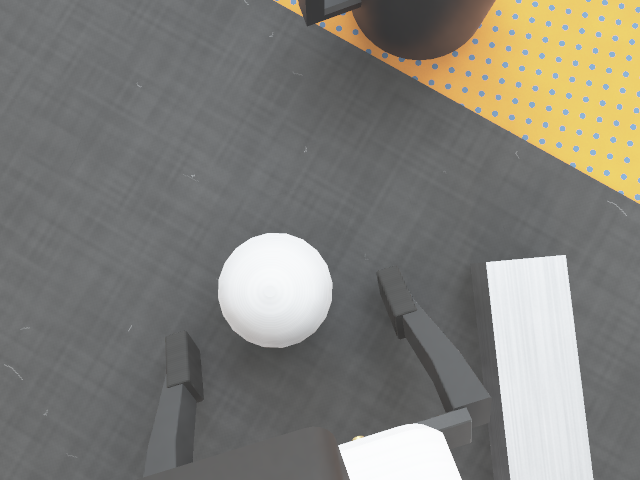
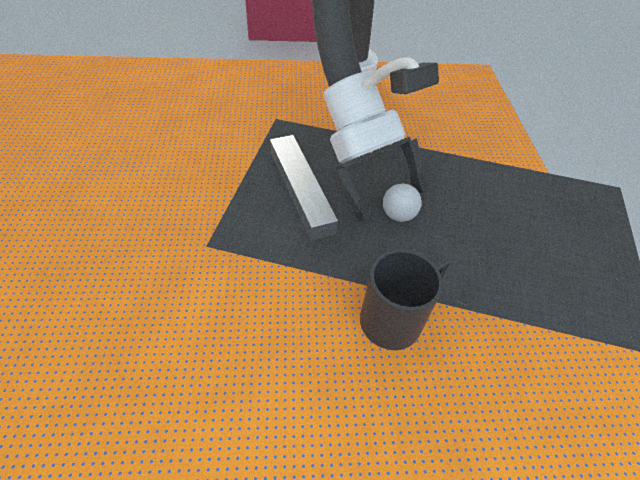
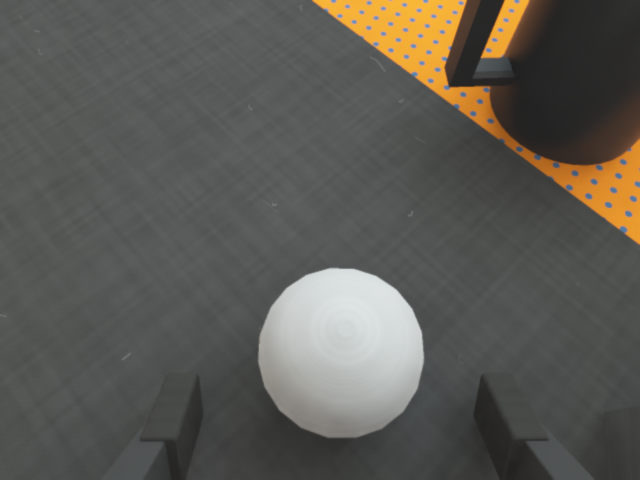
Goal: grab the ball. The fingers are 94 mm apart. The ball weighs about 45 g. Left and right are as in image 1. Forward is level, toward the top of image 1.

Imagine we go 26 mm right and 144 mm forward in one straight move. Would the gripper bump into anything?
Yes
